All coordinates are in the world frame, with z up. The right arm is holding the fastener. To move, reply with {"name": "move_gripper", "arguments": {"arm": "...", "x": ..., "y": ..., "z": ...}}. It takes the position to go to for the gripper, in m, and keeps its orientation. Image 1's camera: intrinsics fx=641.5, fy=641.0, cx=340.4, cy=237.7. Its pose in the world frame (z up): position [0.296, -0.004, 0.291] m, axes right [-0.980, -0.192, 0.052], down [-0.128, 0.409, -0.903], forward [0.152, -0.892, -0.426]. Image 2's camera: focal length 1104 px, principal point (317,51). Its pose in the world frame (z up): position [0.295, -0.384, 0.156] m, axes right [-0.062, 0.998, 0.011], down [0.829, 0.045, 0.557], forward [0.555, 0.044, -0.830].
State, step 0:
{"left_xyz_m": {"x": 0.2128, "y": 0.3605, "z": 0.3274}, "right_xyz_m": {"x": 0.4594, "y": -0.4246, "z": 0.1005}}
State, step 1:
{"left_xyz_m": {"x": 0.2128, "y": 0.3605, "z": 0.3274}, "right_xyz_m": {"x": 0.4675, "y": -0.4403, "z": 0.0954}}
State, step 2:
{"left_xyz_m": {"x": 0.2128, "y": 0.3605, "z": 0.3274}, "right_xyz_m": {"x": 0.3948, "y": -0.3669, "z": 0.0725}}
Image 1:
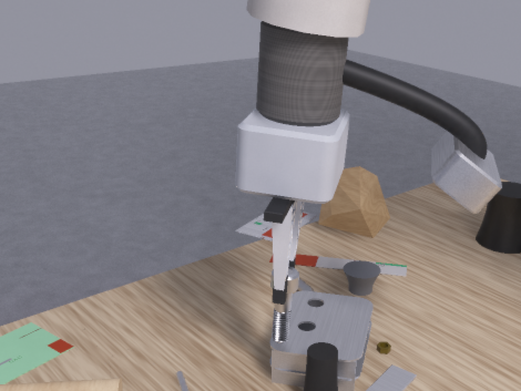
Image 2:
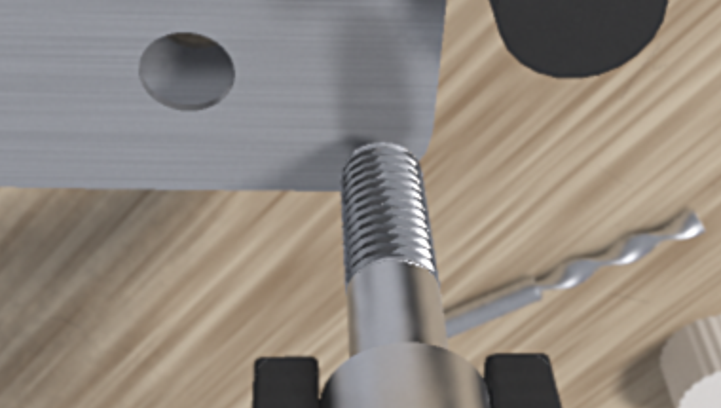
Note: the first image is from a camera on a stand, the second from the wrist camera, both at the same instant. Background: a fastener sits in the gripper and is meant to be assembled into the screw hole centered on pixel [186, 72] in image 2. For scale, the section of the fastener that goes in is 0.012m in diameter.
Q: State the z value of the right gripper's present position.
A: 0.0725
